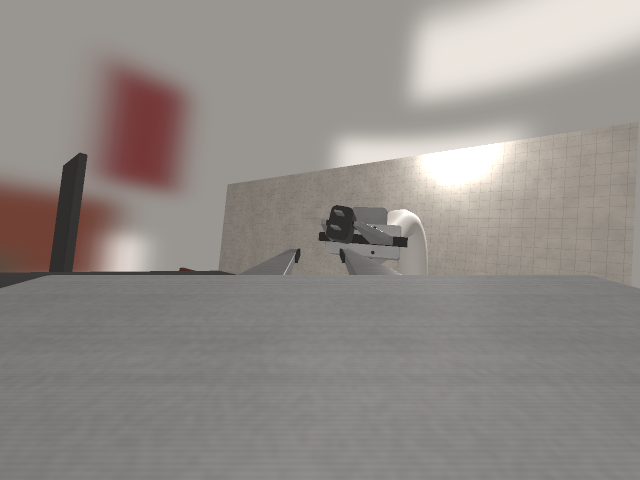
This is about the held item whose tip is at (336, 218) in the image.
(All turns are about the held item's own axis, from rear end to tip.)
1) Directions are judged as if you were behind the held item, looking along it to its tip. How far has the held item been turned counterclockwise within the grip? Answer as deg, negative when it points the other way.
7.2
